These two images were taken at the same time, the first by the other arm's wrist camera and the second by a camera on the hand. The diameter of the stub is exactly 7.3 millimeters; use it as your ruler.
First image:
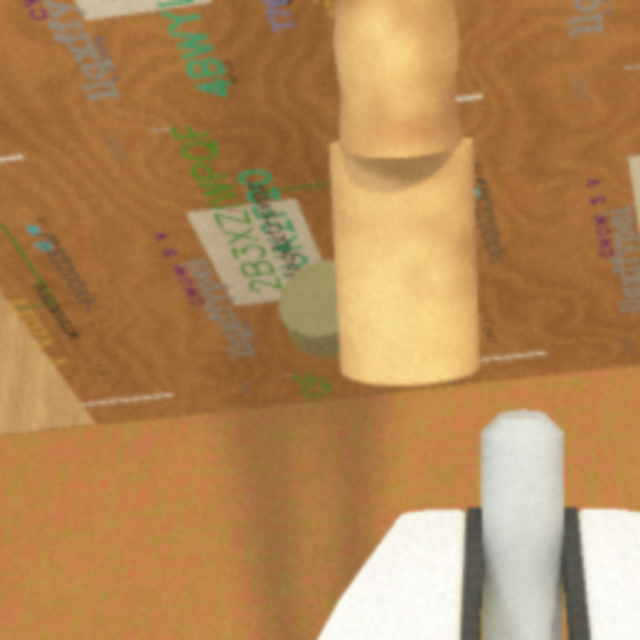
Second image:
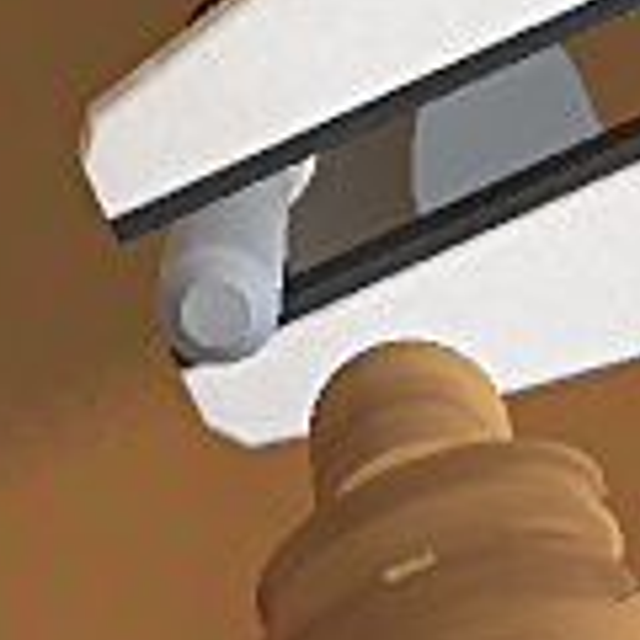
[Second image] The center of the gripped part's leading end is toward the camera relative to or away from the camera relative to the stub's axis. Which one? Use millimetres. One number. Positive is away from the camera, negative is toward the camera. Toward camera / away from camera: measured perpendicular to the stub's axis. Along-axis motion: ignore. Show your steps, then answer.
The second image: leading end at x=408, y=433, stub at x=216, y=314
The first image: leading end at x=410, y=370, stub at x=522, y=415
Let g be the gap along the axis, d the offset away from the second image's camera, and s the offset to the right in the second image
s ≈ 11.6 mm
In the second image it looks 5.2 mm out along the axis: 0.3 g + 0.95 d - 0.08 s = 5.2
In the first image it looks 3.8 mm out along the axis: 0.98 g + 0.09 d - 0.19 s = 3.8
Solving: g = 5.7 mm, d = 4.7 mm
=> 4.7

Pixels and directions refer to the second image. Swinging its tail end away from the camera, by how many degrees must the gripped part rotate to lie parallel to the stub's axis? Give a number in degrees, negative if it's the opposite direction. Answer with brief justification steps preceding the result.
Leading end at x=408, y=433
30 mm back along its center line: x=444, y=624
If it were straight, that would be at x=411, y=625
The difference has a component of 3.3 px toward the camera
At about 18.4 px/mm, that's 3.3 / 18.4 = 0.2 mm
Its tail end leans asin(0.2 / 30) = 0° that way
=> 0

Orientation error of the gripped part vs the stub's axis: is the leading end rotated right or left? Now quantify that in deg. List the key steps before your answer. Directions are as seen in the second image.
Leading end at x=408, y=433
30 mm back along its center line: x=444, y=624
If it were straight, that would be at x=411, y=625
The difference has a component of 32.2 px right
At about 19.8 px/mm, that's 32.2 / 19.8 = 1.6 mm
Its tail end leans asin(1.6 / 30) = 3° that way, so its leading end points left
=> Left, 3°
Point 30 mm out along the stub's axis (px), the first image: x=521, y=70
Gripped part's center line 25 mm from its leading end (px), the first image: x=397, y=64
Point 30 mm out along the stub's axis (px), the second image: x=191, y=486
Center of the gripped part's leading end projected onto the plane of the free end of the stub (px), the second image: x=407, y=402
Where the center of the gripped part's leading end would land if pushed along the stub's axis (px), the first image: x=411, y=436
